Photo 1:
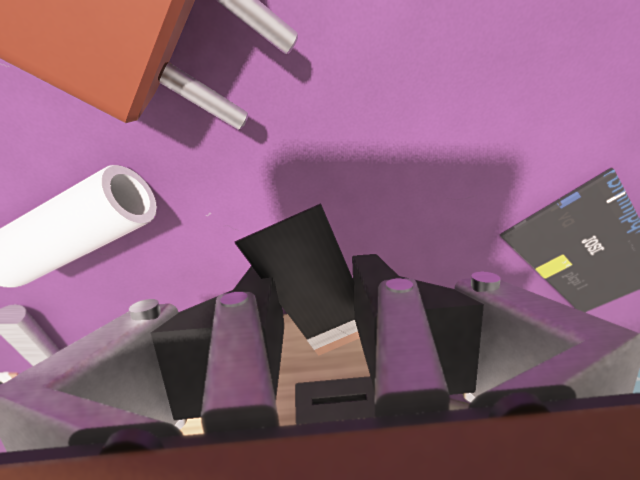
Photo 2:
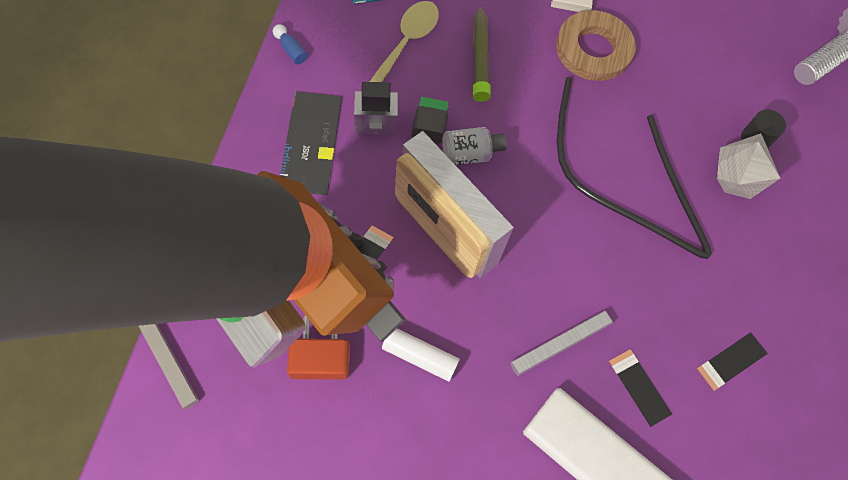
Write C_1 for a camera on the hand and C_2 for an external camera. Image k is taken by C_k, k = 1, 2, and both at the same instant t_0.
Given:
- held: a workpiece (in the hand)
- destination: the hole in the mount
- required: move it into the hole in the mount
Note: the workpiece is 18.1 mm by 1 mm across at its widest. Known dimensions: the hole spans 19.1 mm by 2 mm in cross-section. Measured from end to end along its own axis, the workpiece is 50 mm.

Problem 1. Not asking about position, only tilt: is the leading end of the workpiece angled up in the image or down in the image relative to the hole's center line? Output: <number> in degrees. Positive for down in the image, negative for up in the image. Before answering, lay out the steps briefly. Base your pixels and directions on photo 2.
Leading end at (382, 231)
10 mm back along its center line: (374, 242)
If it were straight, that would be at (371, 240)
The difference has a component of 4.0 px down in the image
At about 1.49 px/mm, that's 4.0 / 1.49 = 2.7 mm
Its rear end leans asin(2.7 / 10) = 16° that way, so its leading end points up in the image
Answer: -16
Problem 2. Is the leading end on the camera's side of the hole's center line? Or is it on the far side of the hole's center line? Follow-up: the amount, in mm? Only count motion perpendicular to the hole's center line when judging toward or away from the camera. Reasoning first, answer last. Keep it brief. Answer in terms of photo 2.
Photo 2: leading end at (382, 231), hole at (422, 204)
Photo 1: leading end at (346, 342), hole at (339, 399)
Let g be the gap along the axis, d the offset away from photo 2's camera, and s the offset downward in photo 2
s ≈ -0.9 mm
In photo 2 it looks 32.2 mm out along the axis: 0.95 g + 0.32 d = 32.2
In photo 1 it looks 15.2 mm out along the axis: 0.32 g + 0.93 d + 0.2 s = 15.2
Solving: g = 32.0 mm, d = 5.5 mm
Answer: Far side, 5.5 mm
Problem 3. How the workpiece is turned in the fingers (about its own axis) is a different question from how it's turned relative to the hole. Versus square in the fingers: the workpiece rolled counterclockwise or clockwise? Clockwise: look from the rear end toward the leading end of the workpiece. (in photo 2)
Counterclockwise
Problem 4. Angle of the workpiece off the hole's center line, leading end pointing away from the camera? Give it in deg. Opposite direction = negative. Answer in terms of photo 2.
4
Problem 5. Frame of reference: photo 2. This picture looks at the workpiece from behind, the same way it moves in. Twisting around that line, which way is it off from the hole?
Counterclockwise.
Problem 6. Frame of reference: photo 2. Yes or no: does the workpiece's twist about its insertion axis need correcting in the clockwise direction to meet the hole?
Yes
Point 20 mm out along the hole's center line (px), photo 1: (339, 376)
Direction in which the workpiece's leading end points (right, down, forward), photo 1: [0.31, 0.65, 0.69]
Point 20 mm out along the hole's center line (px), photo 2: (399, 221)
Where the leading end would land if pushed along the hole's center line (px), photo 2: (419, 204)
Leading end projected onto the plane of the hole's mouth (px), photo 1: (345, 384)
